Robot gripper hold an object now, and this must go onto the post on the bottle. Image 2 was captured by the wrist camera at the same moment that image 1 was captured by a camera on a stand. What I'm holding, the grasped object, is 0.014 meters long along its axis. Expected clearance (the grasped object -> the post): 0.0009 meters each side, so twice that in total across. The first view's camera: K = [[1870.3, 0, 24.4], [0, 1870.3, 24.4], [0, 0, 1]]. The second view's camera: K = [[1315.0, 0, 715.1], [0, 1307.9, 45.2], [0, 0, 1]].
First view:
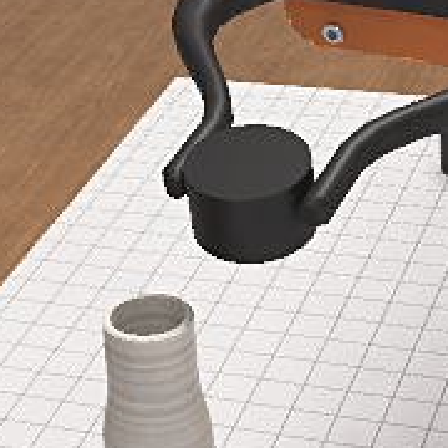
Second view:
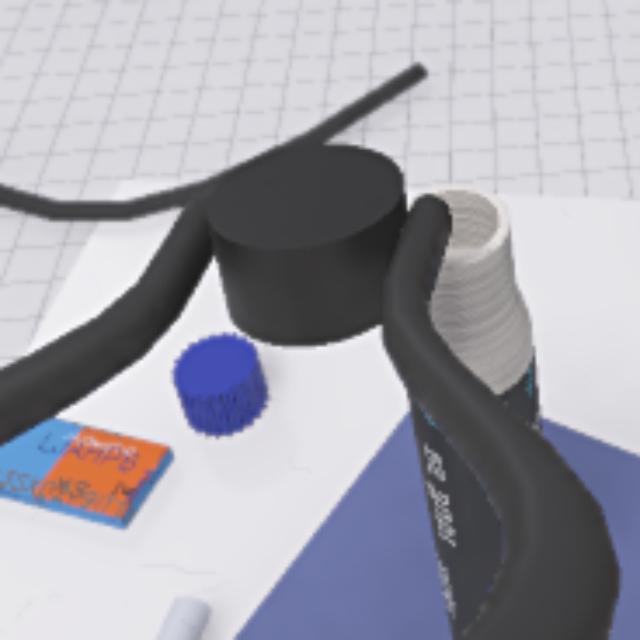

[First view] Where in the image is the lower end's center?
(255, 225)

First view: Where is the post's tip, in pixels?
(147, 315)

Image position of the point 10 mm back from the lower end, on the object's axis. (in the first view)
(249, 180)

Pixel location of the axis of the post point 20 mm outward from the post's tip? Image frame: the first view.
(139, 214)

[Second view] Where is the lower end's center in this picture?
(323, 289)

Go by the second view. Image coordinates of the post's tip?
(451, 223)

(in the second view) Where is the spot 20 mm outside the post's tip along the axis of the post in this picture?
(436, 115)

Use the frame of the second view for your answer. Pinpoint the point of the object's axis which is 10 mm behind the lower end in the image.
(312, 222)

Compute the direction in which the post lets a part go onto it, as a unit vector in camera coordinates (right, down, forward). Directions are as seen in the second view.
[-0.03, 0.79, 0.61]

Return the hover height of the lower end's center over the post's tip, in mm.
9.6

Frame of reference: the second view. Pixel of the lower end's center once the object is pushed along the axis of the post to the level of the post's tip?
(335, 340)

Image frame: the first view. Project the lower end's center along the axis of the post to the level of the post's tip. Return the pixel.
(258, 272)

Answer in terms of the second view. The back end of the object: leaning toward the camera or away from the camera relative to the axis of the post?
away

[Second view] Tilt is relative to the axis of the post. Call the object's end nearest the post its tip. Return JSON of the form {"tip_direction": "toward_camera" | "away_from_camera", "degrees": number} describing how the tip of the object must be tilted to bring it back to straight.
{"tip_direction": "away_from_camera", "degrees": 10}

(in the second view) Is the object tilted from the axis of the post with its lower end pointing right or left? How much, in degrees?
2 degrees left

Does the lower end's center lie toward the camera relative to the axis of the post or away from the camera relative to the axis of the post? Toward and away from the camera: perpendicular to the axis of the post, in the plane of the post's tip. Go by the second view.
toward

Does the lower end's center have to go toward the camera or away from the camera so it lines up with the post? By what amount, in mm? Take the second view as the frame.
16.7 mm away
